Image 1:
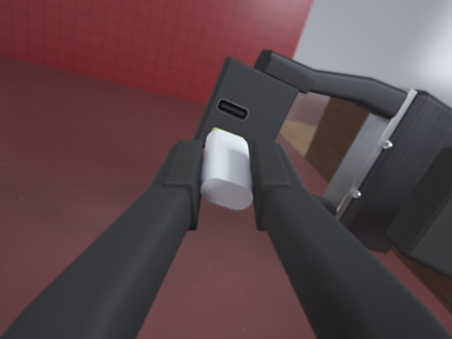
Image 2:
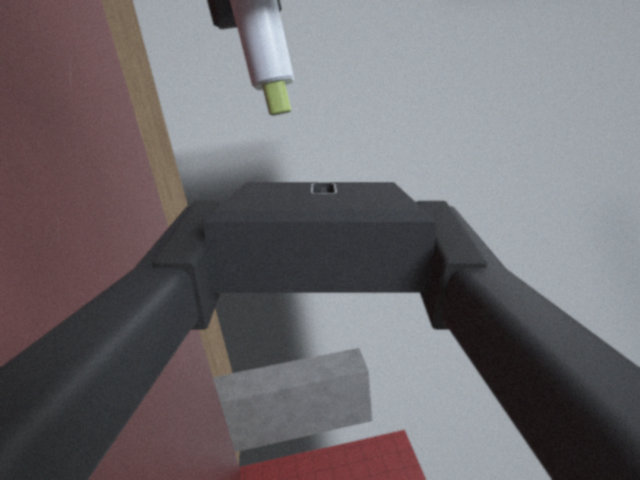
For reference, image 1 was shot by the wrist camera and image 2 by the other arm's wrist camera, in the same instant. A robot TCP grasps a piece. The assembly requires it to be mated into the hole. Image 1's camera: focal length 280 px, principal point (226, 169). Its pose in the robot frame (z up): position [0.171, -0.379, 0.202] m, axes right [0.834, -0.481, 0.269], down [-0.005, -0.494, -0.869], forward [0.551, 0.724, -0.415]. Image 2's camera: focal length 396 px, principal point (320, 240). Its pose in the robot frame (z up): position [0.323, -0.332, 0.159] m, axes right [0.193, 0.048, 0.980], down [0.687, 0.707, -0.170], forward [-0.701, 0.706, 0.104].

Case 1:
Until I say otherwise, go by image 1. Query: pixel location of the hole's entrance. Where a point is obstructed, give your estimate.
(232, 109)
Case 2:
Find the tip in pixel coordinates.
(227, 137)
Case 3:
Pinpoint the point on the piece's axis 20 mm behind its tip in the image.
(227, 159)
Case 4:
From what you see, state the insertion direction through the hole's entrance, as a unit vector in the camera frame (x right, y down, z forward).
[-0.09, -0.33, 0.94]
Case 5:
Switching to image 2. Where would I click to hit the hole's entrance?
(323, 188)
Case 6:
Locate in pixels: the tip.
(281, 113)
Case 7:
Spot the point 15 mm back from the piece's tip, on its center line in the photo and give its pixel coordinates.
(264, 44)
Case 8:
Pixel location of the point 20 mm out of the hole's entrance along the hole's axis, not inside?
(324, 102)
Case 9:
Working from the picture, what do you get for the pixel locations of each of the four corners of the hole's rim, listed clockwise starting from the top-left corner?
(313, 183), (333, 183), (335, 193), (312, 193)
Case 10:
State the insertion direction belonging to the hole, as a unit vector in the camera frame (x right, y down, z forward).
[0.00, 0.95, 0.30]
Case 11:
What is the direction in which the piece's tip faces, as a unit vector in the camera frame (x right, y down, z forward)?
[0.21, 0.93, 0.29]
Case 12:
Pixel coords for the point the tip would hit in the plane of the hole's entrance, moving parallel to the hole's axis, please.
(283, 187)
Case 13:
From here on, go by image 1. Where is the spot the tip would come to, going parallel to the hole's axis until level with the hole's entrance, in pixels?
(223, 129)
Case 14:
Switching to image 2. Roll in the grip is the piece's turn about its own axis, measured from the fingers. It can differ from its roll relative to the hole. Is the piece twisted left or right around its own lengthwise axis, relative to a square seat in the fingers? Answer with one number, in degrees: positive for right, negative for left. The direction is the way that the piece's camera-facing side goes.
-21
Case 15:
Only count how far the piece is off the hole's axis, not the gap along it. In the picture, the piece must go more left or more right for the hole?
More right
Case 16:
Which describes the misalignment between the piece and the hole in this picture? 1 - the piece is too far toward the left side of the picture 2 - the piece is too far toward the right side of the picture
1
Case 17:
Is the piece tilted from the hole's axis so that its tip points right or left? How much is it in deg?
12° right
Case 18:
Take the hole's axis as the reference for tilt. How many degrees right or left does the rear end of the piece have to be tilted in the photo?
12° right.
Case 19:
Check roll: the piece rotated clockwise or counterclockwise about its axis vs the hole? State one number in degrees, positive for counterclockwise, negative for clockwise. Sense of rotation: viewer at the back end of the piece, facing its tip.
+3
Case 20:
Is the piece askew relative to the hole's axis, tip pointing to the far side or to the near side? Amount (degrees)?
1° to the near side
